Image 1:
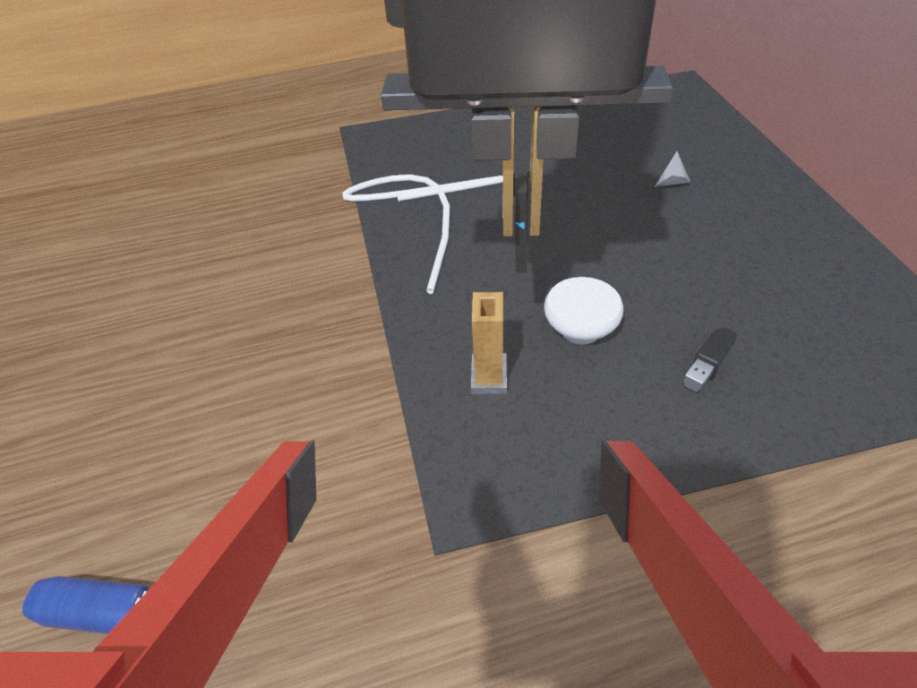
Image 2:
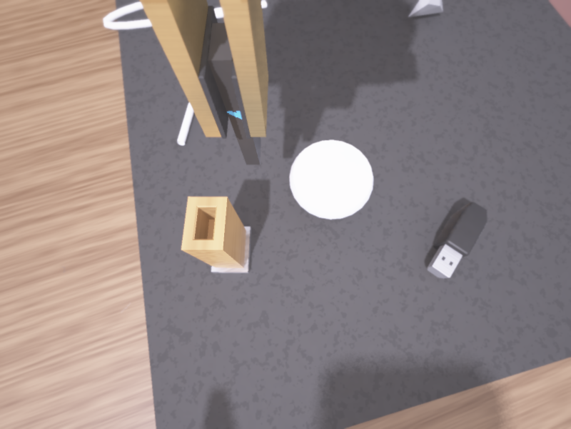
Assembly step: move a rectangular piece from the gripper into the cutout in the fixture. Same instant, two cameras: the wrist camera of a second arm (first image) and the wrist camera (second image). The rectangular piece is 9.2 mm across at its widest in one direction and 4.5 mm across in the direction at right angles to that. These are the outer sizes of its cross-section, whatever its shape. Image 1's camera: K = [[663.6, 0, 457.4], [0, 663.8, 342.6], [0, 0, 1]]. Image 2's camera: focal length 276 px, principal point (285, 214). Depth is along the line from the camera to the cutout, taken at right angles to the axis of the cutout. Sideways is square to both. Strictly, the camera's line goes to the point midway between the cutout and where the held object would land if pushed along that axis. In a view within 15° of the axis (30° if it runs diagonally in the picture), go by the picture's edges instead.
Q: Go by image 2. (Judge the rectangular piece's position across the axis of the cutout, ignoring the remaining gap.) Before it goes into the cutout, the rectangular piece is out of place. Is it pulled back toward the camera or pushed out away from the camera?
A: Pushed out
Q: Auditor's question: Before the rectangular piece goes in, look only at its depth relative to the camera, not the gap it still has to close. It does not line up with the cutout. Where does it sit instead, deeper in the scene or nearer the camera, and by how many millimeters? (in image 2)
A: Deeper in the scene, 15 mm
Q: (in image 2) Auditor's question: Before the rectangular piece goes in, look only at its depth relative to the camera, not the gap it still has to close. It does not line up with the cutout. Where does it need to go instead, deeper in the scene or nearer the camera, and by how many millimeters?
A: Nearer the camera, 15 mm
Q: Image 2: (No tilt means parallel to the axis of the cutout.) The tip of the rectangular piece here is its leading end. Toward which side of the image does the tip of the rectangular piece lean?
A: Right
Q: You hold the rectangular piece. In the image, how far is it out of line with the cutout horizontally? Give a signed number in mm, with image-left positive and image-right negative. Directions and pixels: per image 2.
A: -24 mm
